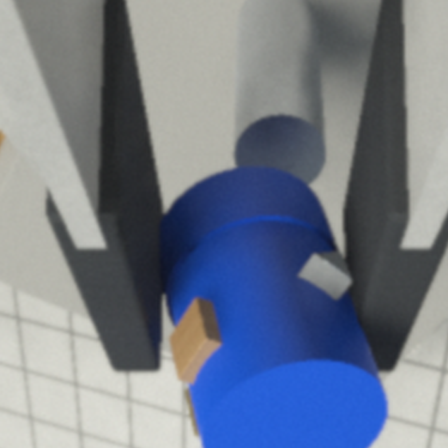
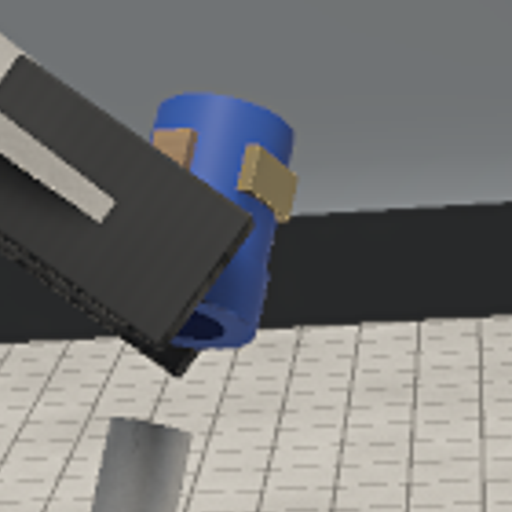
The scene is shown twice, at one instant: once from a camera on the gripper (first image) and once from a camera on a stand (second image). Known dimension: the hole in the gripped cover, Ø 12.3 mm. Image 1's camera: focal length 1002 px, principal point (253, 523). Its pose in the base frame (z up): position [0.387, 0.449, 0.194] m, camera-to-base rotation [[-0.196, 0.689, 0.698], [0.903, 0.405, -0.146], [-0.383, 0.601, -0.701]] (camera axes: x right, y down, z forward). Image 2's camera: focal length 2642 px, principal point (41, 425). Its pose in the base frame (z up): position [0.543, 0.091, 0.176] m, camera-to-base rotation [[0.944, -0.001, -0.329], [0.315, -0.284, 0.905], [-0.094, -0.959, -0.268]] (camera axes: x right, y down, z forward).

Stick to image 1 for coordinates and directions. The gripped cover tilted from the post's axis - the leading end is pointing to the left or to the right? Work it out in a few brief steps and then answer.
Leading end at (241, 240)
20 mm back along its center line: (277, 364)
If it were straight, that would be at (239, 367)
The difference has a component of 37.2 px to the right
At about 9.56 px/mm, that's 37.2 / 9.56 = 3.9 mm
Its rear end leans asin(3.9 / 20) = 11° that way, so its leading end points to the left
Final answer: left
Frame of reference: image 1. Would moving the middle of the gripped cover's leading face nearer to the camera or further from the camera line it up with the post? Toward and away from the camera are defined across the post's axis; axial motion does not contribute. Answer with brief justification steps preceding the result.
Image 1: leading end at (241, 240), post at (280, 156)
Image 2: leading end at (180, 322), post at (151, 426)
Let g be the gap along the axis, d the offset away from image 1's camera, and s the offset to the right in image 1
s ≈ -4.7 mm
In image 1 it looks 9.0 mm out along the axis: 0.58 g + 0.82 d + 0.03 s = 9.0
In image 2 it looks 14.3 mm out along the axis: 1.0 g + 0.01 d - 0.09 s = 14.3
Solving: g = 13.9 mm, d = 1.3 mm
Final answer: nearer
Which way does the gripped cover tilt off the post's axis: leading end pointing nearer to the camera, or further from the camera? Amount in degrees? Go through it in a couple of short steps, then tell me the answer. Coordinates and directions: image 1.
If it were straight, the gripped cover would be seen about 40° from end-on
It's seen about 41° from end-on
Its rear end leans 41 - 40 = 1° further from the camera, so its leading end points nearer to the camera
Final answer: nearer, 1°
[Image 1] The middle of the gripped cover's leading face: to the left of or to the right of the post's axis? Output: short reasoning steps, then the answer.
Leading end at (241, 240), post at (280, 156)
Gap along the axis ≈ 13.9 mm
Pushed straight on, it lands at (241, 166)
Its miss has a component of 38.1 px to the left
Scale that way ≈ 8.12 px/mm
Offset = 38.1 / 8.12 = 4.7 mm
Final answer: left
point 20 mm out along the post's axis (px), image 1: (282, 266)
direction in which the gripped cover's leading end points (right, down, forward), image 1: [-0.19, -0.81, 0.56]
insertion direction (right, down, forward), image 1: [0.00, -0.82, 0.57]
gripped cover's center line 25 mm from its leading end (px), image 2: (220, 151)
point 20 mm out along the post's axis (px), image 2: (181, 281)
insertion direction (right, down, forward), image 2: [-0.21, 0.97, -0.08]
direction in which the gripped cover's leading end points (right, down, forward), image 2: [-0.23, 0.93, -0.27]
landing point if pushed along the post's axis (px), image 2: (159, 424)
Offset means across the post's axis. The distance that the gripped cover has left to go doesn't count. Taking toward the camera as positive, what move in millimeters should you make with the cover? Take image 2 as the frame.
-4.8 mm
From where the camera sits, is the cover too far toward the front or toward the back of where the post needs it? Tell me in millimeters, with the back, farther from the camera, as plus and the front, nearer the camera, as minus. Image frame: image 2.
-4.8 mm
